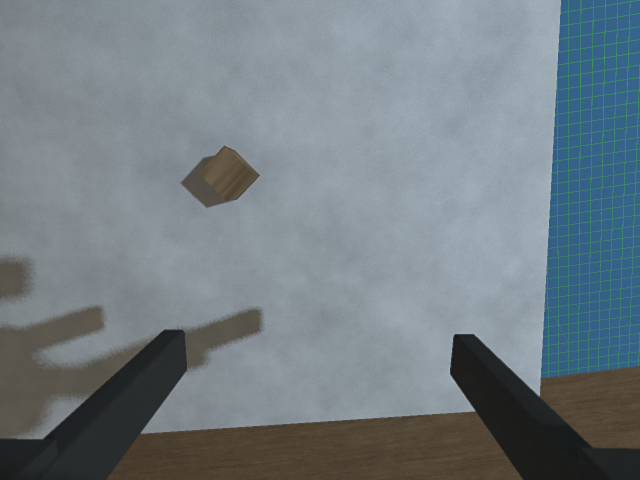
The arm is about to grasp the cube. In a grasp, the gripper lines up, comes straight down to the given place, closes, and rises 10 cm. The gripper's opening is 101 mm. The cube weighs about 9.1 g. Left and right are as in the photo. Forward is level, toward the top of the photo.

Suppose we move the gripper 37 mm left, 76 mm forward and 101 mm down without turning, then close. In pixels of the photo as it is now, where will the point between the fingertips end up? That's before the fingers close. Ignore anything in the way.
(264, 167)

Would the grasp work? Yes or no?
Yes

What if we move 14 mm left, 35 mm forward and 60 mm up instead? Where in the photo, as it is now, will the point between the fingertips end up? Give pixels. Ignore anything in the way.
(231, 355)

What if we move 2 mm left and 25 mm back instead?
(314, 410)

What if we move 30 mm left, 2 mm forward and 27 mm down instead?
(254, 316)

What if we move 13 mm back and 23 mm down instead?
(319, 351)
